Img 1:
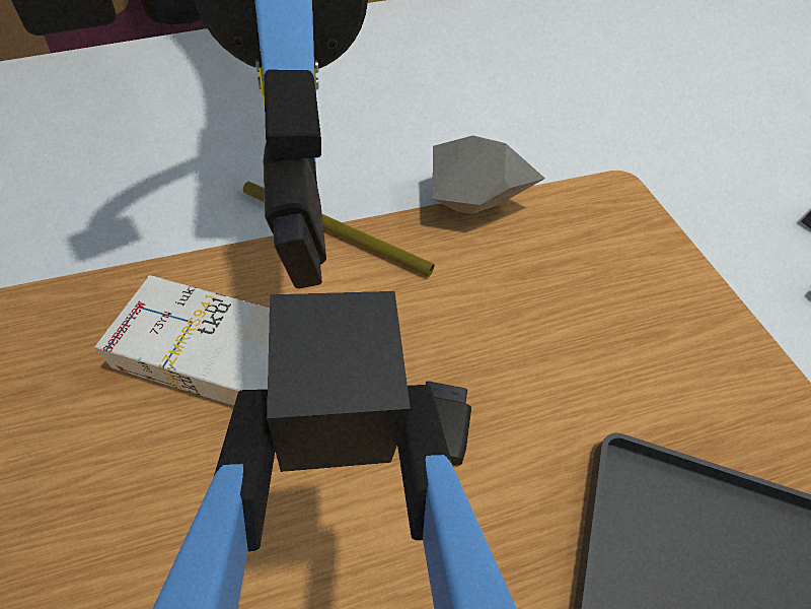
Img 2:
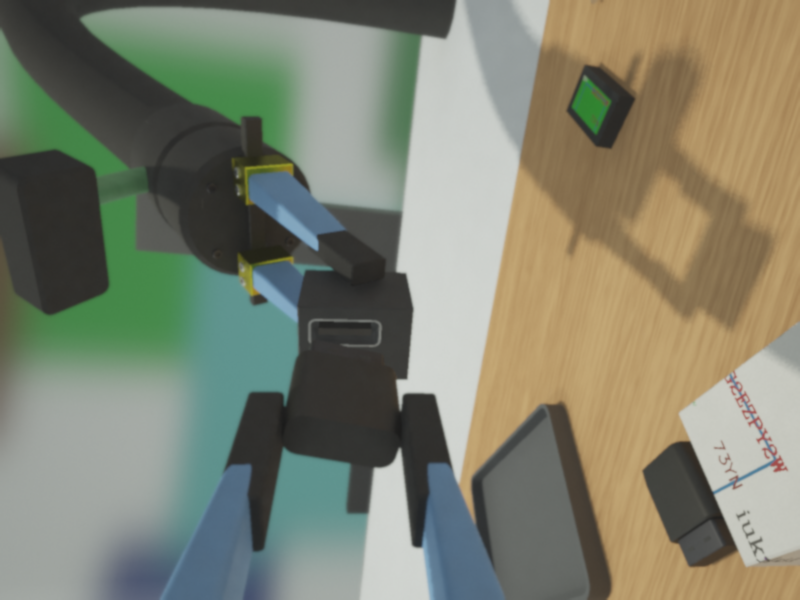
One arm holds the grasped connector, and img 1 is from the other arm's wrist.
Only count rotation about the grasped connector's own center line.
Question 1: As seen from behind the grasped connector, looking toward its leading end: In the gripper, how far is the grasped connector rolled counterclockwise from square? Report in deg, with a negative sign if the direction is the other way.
-12.7
